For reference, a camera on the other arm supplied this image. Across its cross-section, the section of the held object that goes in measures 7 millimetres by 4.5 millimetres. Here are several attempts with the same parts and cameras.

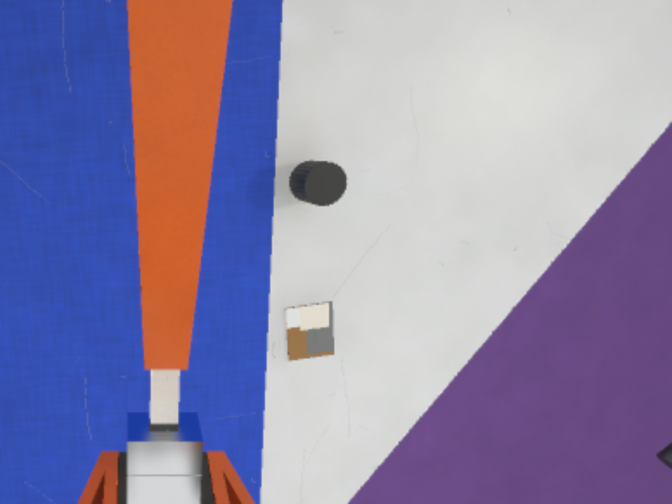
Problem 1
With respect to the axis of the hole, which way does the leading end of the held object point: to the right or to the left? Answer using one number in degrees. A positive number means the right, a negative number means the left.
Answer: 0
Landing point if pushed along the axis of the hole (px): [163, 426]

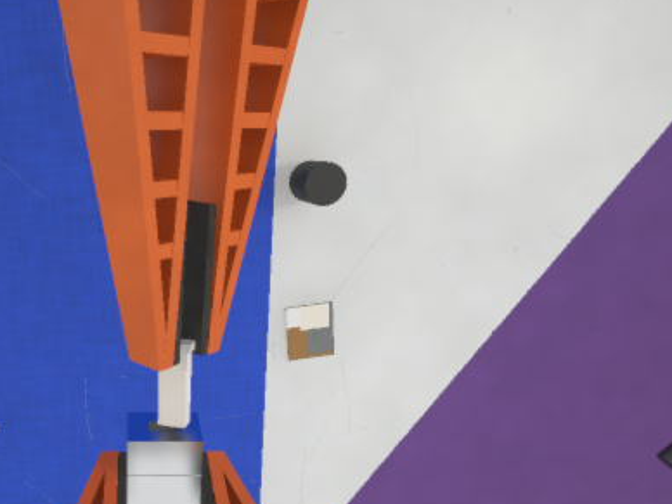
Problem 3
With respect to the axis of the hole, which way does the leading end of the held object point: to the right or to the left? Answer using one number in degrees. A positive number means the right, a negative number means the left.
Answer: 0
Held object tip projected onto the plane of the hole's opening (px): [173, 430]

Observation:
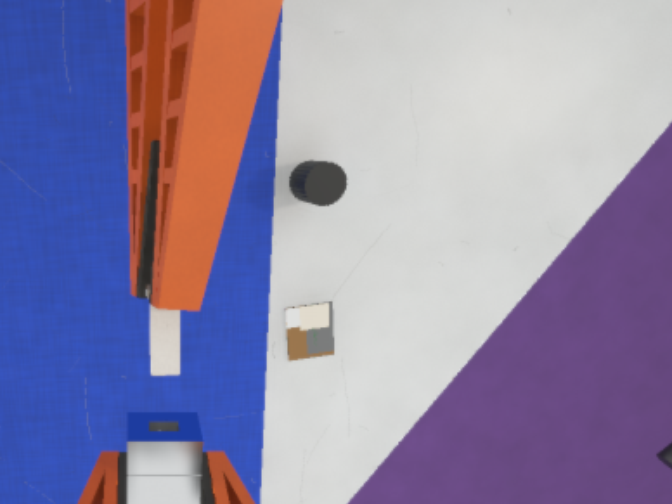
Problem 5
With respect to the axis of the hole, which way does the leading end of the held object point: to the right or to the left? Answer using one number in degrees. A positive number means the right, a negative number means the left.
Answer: 1
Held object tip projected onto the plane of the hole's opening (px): [163, 425]

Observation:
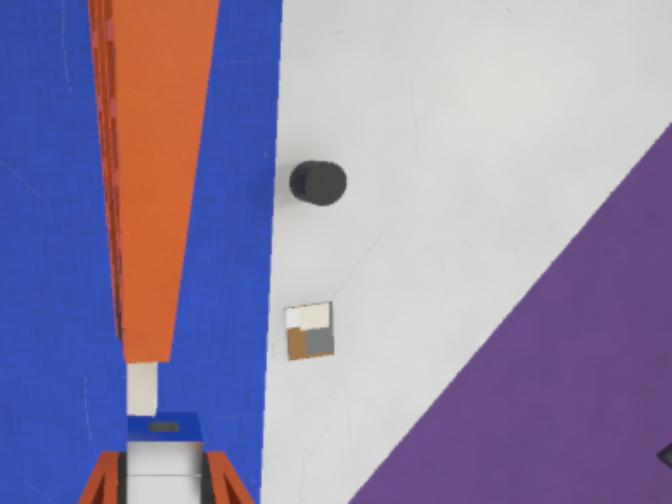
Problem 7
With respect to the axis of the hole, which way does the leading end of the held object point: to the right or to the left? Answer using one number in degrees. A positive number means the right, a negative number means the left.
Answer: 0
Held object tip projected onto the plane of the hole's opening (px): [141, 427]

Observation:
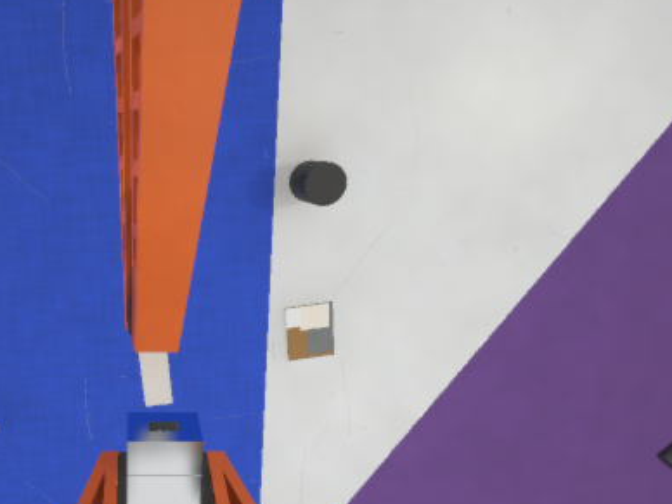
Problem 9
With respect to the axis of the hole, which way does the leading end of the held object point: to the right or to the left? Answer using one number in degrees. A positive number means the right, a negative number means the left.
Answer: 7
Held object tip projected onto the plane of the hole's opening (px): [158, 417]
